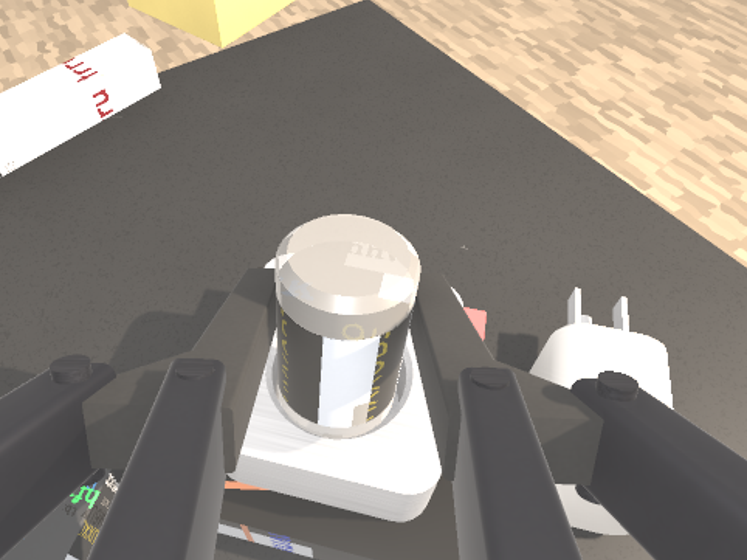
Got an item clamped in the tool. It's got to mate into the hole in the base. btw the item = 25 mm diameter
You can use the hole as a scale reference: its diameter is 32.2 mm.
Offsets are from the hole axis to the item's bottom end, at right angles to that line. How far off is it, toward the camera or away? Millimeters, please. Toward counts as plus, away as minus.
+9.4 mm
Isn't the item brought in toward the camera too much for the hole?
Yes
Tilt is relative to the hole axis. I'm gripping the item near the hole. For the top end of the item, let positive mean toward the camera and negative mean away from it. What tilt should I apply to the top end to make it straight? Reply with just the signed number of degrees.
9
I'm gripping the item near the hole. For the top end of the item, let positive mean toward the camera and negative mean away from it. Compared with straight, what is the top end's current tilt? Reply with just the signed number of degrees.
-9
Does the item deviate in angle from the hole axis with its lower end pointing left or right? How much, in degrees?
Left, 3 degrees
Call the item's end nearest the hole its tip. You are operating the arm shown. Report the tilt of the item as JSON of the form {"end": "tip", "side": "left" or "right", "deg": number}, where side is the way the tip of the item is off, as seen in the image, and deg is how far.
{"end": "tip", "side": "left", "deg": 3}
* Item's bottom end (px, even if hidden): (335, 392)
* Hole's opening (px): (339, 367)
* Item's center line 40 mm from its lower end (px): (348, 255)
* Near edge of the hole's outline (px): (338, 433)
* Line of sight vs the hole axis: 28 degrees
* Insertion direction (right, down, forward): [0.00, 0.60, 0.80]
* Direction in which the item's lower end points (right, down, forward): [-0.05, 0.72, 0.69]
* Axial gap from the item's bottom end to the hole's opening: 6.6 mm
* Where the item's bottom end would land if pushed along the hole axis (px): (335, 404)
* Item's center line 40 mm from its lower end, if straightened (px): (336, 284)
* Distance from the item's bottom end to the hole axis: 9.4 mm
